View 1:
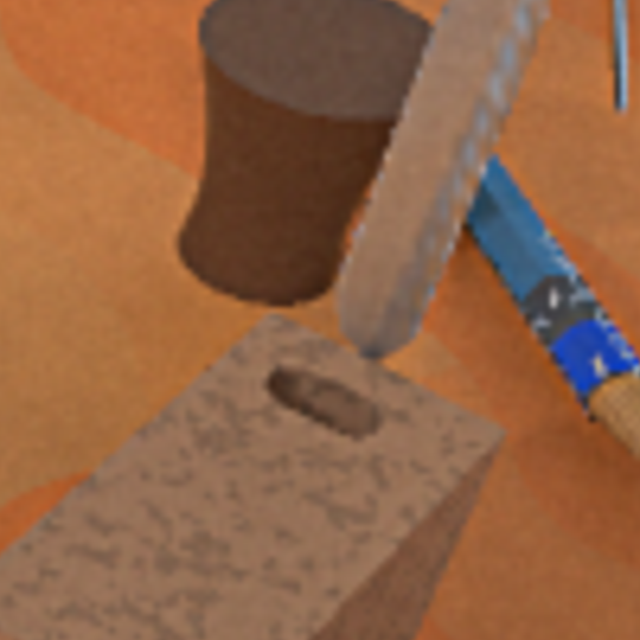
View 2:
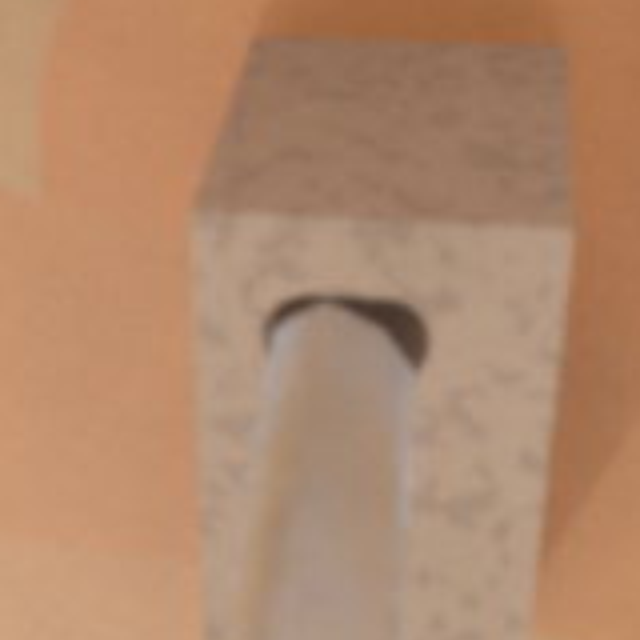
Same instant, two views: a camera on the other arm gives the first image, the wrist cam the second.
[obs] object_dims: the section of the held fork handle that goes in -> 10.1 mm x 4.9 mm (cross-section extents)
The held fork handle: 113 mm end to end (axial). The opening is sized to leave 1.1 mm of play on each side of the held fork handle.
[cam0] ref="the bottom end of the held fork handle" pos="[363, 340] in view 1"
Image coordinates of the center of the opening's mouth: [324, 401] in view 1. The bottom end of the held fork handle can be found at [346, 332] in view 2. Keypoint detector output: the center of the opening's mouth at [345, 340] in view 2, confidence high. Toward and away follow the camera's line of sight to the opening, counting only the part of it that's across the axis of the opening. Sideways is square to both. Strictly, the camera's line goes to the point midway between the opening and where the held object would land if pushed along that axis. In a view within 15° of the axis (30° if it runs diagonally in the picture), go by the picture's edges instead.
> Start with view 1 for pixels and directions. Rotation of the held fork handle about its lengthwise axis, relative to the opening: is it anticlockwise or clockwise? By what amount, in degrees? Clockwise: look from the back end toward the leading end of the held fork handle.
clockwise, 26°
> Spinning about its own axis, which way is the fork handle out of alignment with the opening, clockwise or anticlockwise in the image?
It's out clockwise.
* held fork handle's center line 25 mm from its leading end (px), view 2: [323, 557]
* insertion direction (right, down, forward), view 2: [0.11, -0.64, 0.76]
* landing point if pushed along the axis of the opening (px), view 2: [353, 292]
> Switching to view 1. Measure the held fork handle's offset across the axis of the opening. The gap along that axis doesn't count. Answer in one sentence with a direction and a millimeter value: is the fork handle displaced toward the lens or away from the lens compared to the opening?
It is displaced 3.5 mm away from the lens.
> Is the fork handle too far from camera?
Yes
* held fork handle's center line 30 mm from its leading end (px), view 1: [456, 107]
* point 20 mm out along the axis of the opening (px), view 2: [320, 488]
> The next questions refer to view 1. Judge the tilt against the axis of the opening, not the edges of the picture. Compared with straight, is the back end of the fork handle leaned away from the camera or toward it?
Toward the camera
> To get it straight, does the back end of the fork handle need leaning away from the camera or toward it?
Away from the camera
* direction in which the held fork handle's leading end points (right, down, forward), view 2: [0.08, -0.68, 0.72]
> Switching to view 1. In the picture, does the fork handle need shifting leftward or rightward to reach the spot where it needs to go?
It needs shifting leftward.
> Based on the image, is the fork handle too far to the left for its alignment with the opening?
No
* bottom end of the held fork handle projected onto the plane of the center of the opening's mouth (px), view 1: [346, 385]
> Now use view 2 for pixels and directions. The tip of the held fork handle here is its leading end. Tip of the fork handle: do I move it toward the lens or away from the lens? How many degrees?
Away from the lens, 3°
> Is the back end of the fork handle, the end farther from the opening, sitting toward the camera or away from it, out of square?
Away from it
